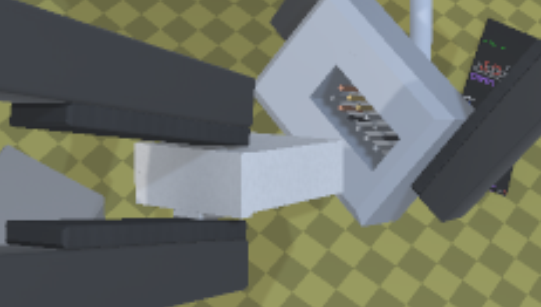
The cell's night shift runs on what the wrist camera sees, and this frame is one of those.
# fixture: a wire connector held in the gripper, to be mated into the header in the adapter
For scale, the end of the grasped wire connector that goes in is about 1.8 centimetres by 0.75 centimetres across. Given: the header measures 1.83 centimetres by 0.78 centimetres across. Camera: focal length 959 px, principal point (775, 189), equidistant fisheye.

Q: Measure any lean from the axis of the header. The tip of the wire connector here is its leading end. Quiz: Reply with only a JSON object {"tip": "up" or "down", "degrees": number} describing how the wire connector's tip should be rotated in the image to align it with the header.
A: {"tip": "down", "degrees": 4}

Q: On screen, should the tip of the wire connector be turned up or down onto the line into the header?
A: down

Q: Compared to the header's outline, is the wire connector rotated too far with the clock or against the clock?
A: against

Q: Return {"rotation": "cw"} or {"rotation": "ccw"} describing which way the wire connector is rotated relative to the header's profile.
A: {"rotation": "ccw"}

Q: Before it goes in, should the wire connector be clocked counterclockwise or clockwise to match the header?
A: clockwise

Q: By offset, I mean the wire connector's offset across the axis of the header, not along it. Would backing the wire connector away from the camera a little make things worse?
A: No

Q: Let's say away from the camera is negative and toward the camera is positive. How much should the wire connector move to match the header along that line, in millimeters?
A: -3.2 mm

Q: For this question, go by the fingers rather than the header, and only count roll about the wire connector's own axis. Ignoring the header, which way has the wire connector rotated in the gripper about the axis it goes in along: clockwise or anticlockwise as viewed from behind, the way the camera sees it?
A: clockwise

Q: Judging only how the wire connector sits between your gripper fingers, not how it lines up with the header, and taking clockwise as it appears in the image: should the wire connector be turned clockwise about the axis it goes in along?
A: No

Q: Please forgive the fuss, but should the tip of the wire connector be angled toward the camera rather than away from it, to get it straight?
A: No

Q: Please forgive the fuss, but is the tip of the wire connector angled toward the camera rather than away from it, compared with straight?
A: Yes

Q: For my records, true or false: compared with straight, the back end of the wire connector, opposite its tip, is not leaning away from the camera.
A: False

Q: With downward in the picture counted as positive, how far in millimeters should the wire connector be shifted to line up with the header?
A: -7.0 mm
